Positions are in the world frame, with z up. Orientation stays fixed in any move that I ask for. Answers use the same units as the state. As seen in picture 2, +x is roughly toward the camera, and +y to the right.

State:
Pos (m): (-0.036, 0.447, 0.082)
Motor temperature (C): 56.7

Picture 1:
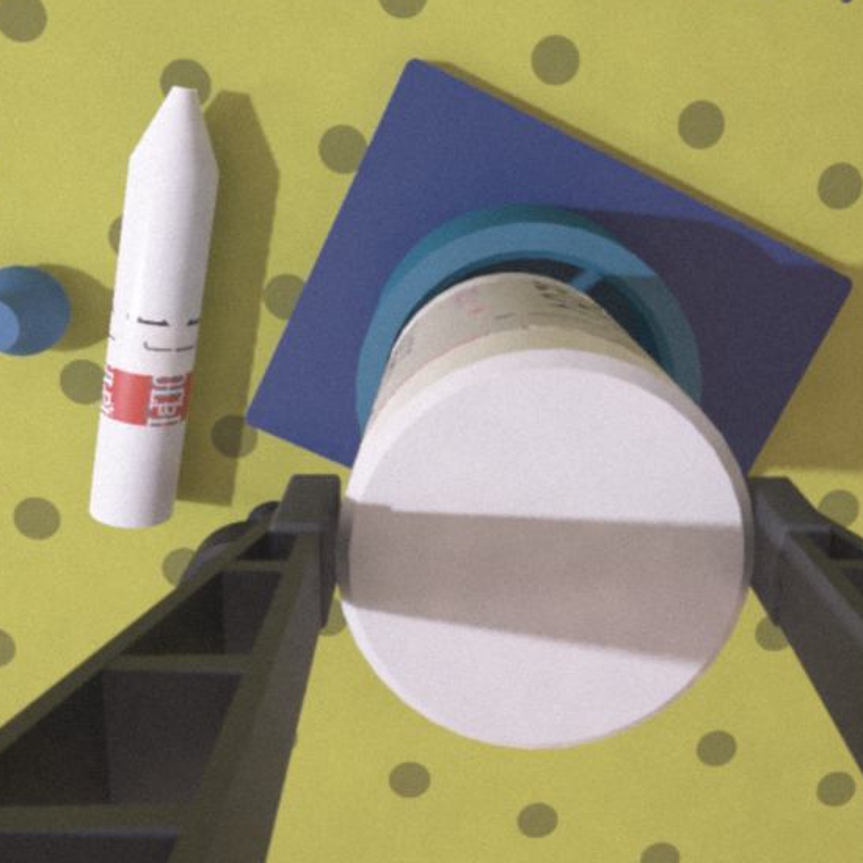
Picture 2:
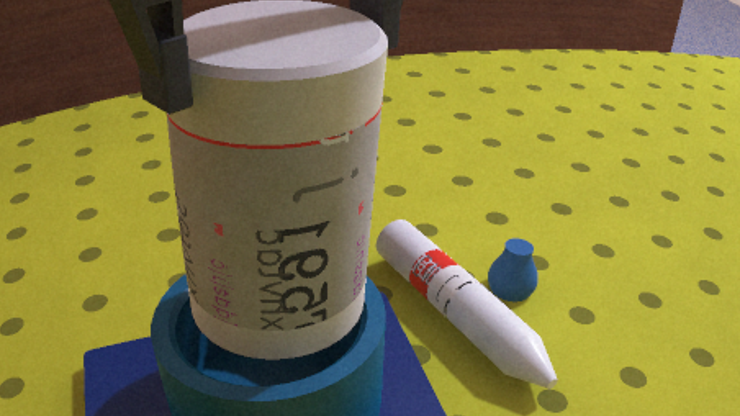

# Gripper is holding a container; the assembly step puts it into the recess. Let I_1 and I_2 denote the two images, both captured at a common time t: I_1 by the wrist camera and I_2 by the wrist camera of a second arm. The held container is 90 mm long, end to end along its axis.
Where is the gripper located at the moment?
(-0.036, 0.447, 0.082)
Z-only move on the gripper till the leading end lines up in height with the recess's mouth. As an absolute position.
(-0.036, 0.447, 0.079)
